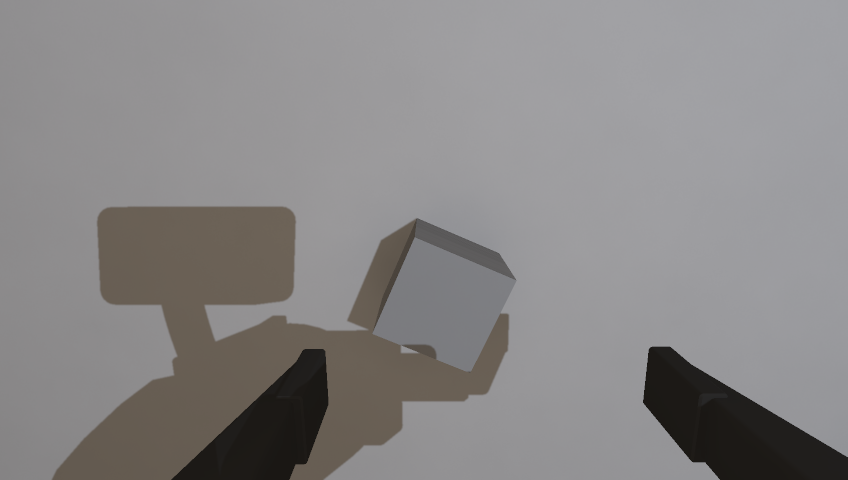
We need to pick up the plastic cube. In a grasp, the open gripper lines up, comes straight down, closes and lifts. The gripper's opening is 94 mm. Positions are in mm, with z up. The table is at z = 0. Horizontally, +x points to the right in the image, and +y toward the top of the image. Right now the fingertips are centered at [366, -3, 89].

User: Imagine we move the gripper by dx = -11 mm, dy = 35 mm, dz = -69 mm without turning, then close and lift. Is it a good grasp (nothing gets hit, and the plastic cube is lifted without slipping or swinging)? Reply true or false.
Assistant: false
